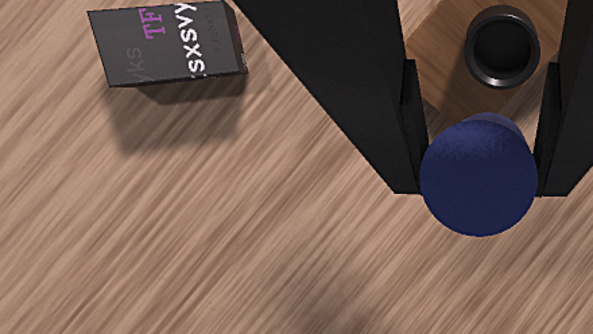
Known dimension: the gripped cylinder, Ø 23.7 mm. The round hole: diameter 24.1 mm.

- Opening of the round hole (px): [502, 53]
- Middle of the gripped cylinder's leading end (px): [487, 153]
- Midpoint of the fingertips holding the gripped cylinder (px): [481, 176]
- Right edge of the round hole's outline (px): [531, 53]
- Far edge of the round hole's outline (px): [502, 81]
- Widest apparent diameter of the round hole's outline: 58 px
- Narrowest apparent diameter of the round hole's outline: 57 px
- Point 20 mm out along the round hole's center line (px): [503, 69]
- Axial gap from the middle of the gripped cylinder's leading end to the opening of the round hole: 80.8 mm
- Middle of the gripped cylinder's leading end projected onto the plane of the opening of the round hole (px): [488, 64]

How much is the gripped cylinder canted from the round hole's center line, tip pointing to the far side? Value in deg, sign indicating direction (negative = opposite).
+21

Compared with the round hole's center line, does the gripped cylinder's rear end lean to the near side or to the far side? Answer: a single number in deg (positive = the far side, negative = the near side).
-21

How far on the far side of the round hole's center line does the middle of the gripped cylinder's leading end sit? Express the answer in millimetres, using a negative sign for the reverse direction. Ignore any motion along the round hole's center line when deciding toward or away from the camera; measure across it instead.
+4.5

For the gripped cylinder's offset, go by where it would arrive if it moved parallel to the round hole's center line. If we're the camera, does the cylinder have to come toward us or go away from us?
toward us

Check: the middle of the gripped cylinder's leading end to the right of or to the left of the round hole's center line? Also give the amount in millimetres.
6.0 mm left
